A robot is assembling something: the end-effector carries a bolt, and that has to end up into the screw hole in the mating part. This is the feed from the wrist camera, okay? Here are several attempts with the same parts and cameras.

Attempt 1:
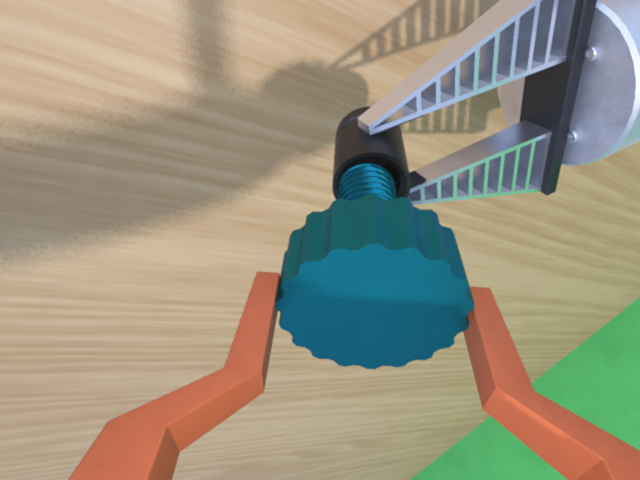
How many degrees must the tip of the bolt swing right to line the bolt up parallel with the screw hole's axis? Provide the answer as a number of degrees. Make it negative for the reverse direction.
0

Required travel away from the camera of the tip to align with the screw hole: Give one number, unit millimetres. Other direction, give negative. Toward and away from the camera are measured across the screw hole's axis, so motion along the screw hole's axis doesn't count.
1.5

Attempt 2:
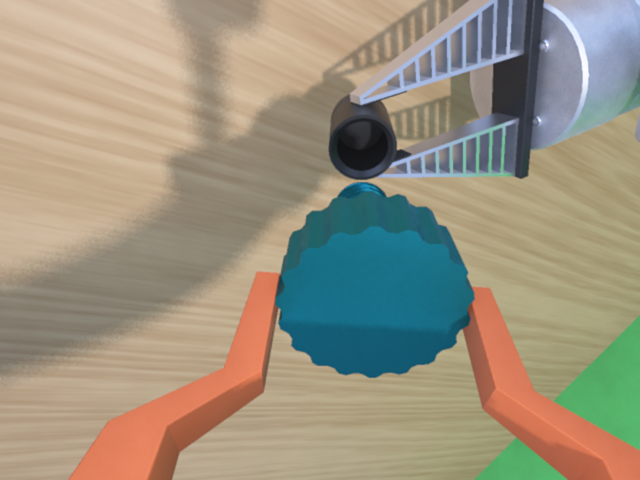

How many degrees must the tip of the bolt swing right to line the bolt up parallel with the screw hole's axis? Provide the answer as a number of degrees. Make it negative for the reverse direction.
1

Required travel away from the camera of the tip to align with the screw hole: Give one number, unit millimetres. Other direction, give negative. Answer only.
-10.7

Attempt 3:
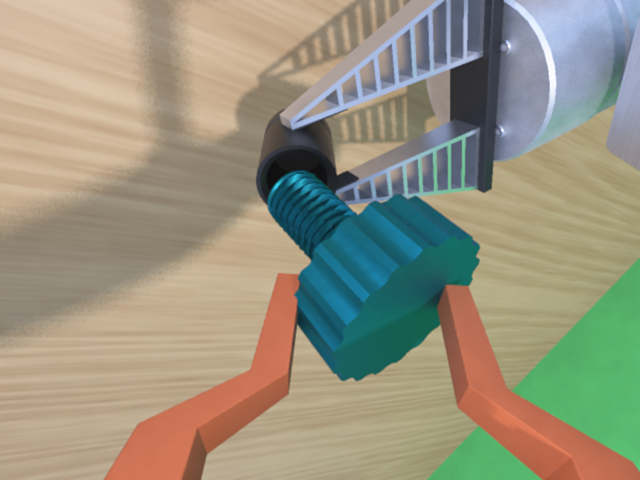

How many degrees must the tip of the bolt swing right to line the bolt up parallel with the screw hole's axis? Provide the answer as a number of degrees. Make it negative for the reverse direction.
33

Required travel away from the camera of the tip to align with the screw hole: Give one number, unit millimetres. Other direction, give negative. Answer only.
-1.5
